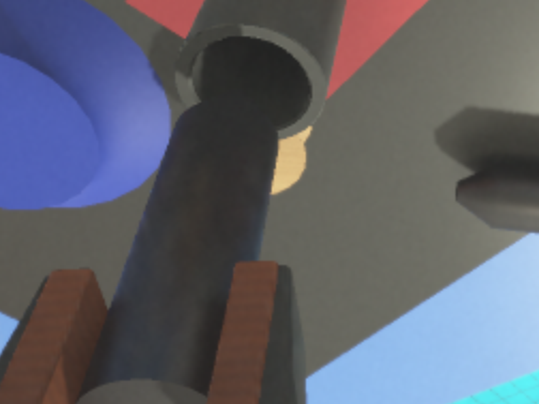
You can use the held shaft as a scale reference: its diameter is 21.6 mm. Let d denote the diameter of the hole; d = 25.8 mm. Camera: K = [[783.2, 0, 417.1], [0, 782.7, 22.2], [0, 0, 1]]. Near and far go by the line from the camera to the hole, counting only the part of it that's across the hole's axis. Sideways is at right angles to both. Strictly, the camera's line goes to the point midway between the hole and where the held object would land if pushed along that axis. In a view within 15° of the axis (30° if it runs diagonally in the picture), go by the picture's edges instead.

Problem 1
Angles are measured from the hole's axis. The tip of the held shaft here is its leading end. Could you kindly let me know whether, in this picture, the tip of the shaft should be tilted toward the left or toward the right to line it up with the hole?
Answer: The tip should be tilted toward the right.

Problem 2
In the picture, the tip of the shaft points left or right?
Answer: left

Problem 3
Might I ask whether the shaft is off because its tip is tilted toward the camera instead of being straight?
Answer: No

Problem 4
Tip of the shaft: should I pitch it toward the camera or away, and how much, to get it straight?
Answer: Toward, 3°

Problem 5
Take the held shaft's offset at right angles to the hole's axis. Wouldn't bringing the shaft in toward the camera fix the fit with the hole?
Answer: Yes

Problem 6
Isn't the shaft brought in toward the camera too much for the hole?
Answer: No

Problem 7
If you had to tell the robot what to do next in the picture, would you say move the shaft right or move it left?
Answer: I'd say move it right.
